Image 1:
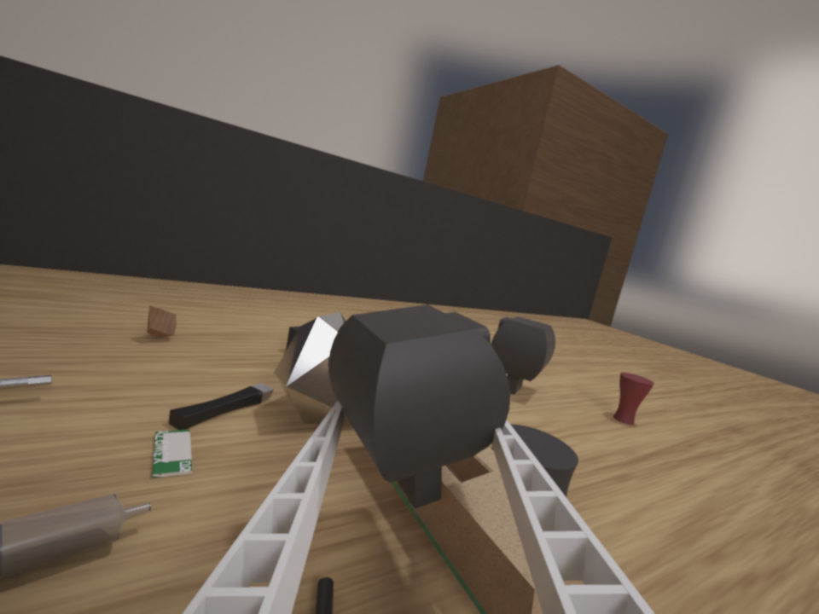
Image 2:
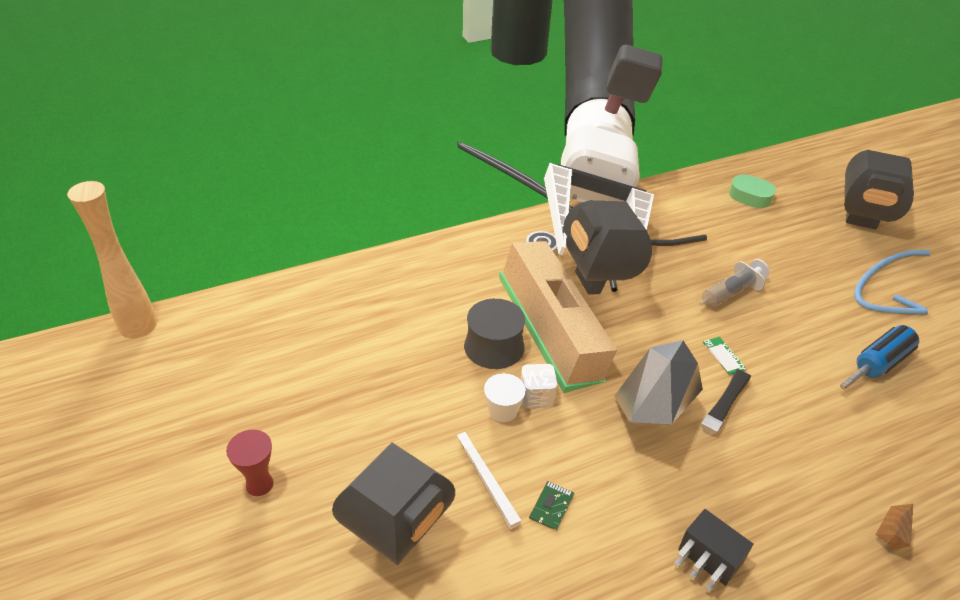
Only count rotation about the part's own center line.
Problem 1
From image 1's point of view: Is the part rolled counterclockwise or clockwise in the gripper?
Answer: Counterclockwise
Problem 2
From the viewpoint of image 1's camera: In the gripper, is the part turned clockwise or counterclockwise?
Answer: Counterclockwise
